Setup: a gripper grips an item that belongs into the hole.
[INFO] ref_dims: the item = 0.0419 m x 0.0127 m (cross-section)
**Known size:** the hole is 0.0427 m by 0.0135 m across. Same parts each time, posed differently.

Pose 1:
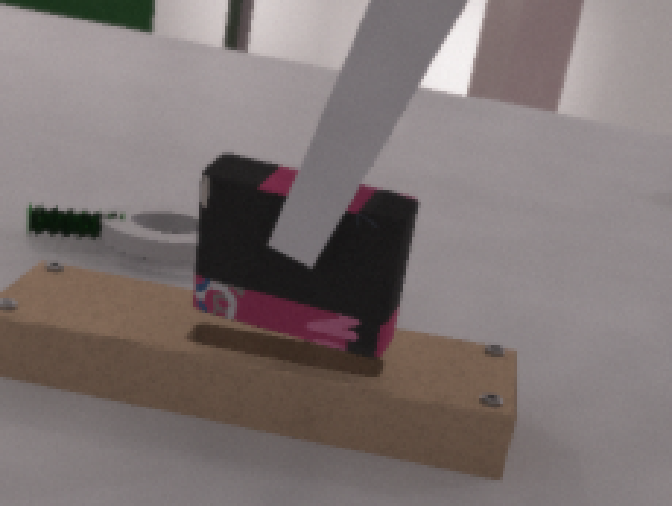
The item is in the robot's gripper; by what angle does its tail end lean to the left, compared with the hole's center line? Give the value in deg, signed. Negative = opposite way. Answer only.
2

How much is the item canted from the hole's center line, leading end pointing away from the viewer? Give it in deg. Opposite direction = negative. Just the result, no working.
10
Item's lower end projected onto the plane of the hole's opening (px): (286, 359)
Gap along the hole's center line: 0.0087 m

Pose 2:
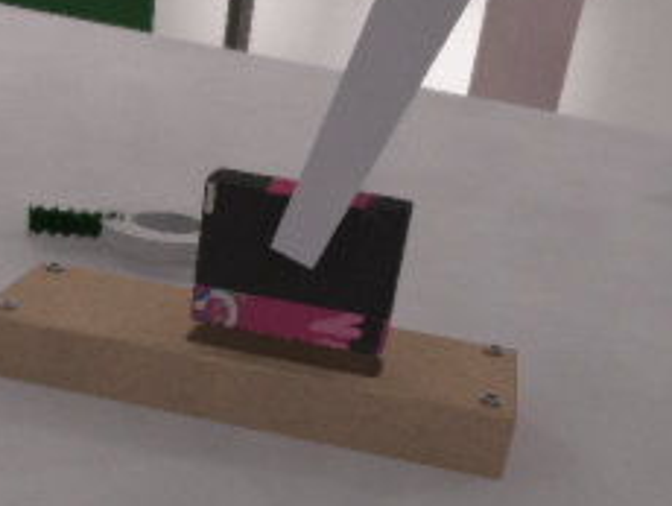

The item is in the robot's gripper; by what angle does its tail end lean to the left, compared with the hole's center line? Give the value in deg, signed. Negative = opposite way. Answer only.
0

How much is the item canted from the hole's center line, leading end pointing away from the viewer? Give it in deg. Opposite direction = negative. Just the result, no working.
0
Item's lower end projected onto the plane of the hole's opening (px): (285, 349)
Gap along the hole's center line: 0.0047 m

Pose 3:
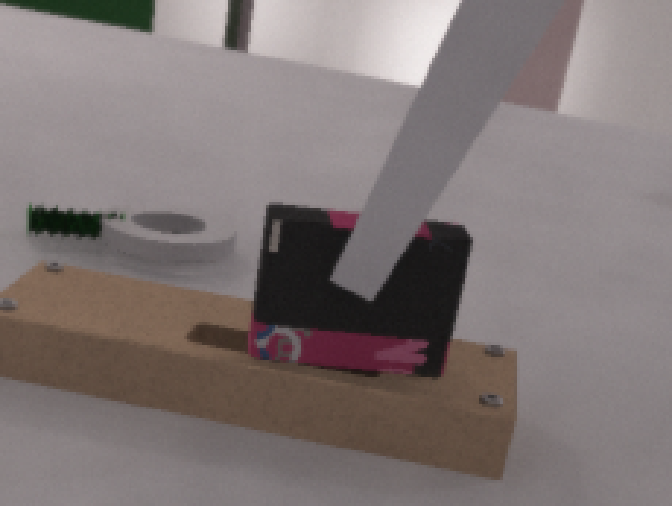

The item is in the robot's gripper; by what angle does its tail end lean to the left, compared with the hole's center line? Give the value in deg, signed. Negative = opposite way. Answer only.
0

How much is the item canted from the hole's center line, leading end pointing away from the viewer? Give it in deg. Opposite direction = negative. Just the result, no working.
0
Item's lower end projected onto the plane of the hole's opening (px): (344, 359)
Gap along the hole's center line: 0.0002 m

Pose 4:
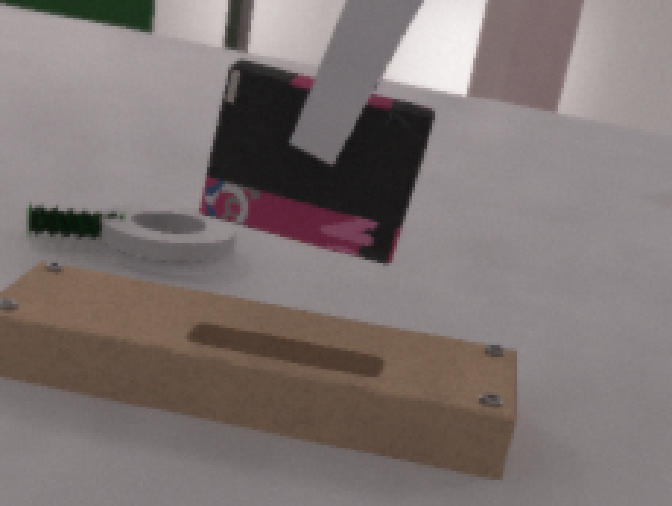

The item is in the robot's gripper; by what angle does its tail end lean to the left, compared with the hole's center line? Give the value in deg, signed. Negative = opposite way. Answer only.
-6

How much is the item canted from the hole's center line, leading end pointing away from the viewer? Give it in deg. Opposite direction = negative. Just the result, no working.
0
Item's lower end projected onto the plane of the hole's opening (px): (280, 339)
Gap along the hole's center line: 0.0242 m

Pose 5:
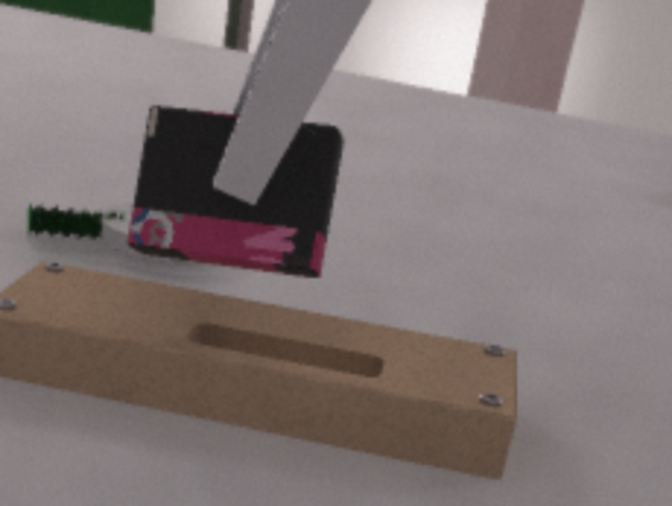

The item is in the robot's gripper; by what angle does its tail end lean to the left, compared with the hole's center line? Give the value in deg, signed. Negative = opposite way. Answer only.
-2

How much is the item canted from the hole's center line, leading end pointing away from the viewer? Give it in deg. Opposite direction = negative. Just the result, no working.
-25
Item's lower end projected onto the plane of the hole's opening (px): (215, 327)
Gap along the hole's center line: 0.0150 m

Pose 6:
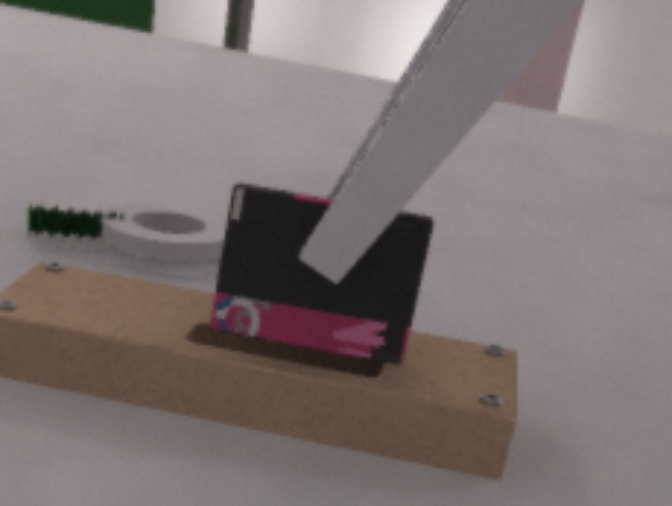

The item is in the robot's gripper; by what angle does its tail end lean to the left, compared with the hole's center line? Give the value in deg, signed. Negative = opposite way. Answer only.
-2

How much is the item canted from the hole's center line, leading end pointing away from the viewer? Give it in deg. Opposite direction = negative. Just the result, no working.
-10
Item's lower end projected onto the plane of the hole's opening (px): (304, 352)
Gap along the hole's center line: 0.0023 m
